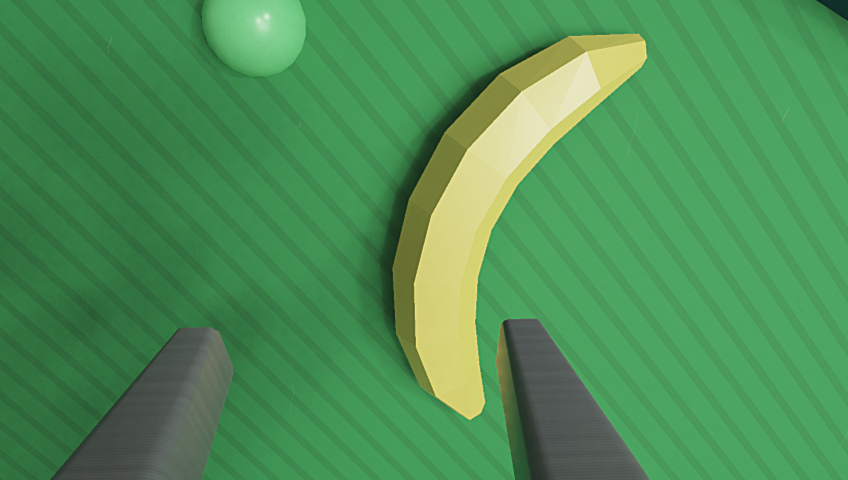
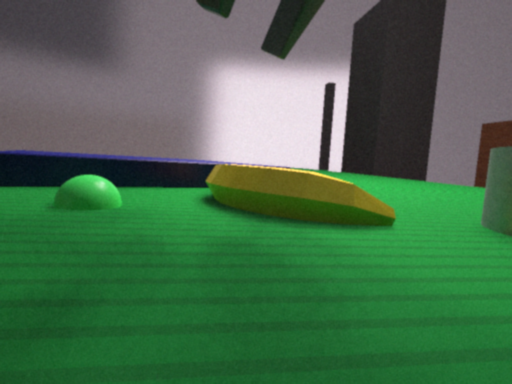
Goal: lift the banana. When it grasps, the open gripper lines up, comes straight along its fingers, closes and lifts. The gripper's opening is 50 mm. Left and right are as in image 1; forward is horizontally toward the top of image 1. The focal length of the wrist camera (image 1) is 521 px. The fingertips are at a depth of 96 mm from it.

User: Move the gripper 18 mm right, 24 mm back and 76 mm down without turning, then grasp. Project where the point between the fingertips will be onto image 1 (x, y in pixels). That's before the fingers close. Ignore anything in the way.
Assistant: (437, 305)

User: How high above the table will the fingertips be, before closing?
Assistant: 12 mm

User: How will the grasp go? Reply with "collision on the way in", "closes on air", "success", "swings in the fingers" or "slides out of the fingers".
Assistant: success
